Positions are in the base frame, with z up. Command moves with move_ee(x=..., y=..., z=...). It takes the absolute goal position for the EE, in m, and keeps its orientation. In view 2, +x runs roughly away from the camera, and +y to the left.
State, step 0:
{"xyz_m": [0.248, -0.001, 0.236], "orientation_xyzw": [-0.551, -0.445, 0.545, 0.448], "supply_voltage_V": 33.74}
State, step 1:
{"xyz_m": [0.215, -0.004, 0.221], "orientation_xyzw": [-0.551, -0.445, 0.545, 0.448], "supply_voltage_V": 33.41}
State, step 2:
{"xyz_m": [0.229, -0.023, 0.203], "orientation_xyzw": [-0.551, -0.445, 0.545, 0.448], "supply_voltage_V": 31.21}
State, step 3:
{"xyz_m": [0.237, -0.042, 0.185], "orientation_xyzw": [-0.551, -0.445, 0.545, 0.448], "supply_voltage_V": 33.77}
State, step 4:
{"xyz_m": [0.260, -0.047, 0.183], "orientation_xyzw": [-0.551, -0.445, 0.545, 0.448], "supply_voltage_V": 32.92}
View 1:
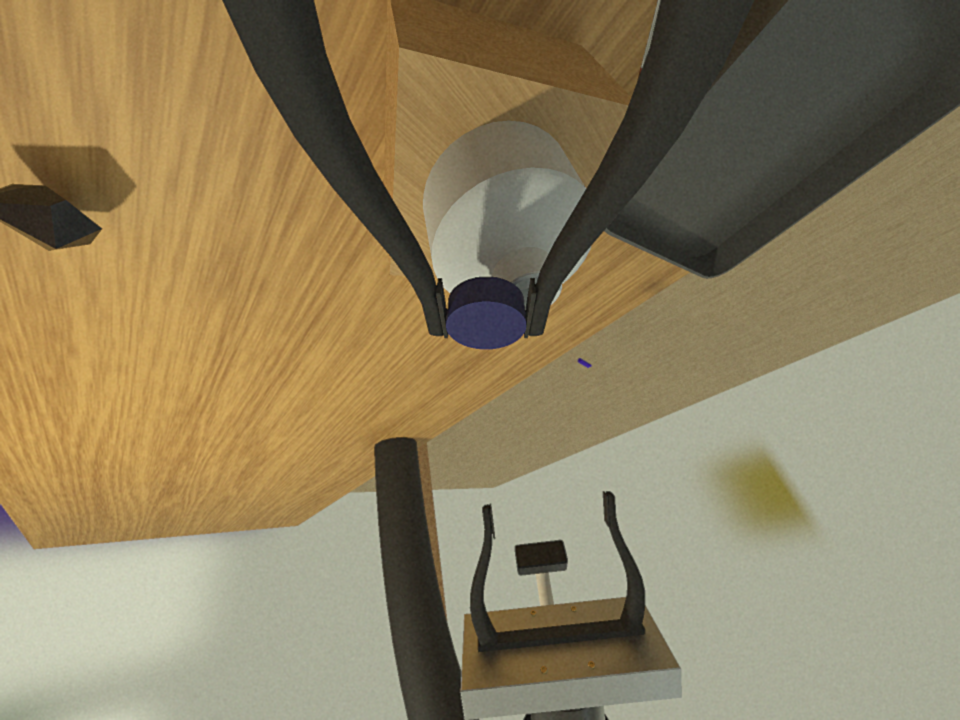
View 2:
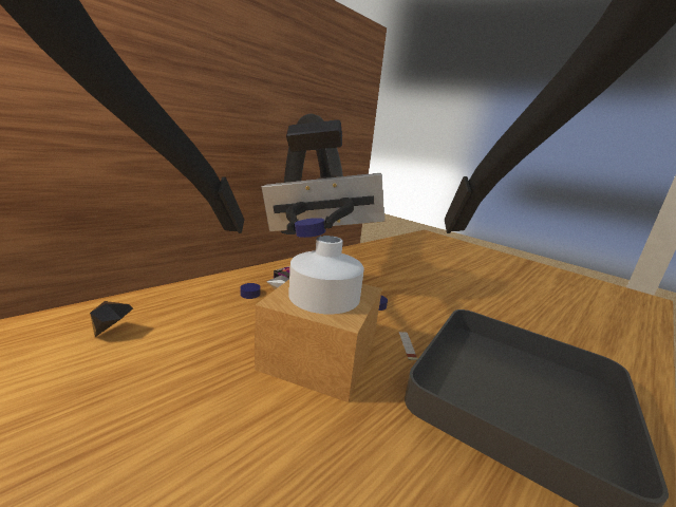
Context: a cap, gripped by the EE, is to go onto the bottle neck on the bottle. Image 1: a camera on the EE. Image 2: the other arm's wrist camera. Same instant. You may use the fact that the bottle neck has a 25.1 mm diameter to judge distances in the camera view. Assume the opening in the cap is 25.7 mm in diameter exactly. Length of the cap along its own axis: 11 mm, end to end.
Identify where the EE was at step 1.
[0.215, -0.004, 0.221]

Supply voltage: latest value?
32.92 V

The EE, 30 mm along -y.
move_ee(x=0.260, y=-0.077, z=0.183)
